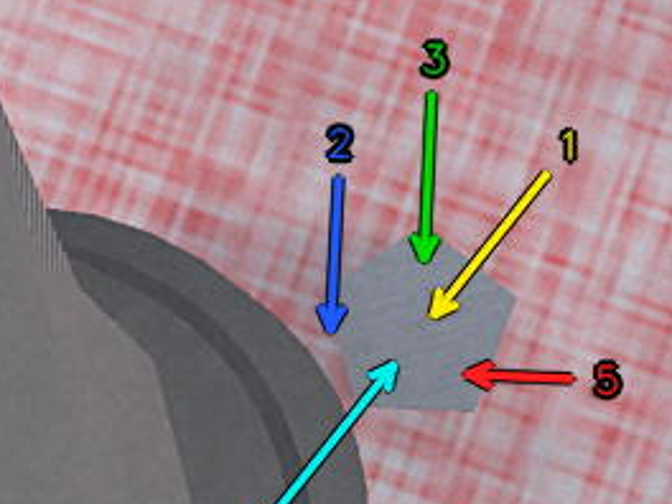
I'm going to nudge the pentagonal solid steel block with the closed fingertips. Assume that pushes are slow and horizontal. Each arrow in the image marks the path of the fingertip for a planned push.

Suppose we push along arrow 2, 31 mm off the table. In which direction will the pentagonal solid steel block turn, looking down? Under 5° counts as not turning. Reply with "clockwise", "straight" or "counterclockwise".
counterclockwise
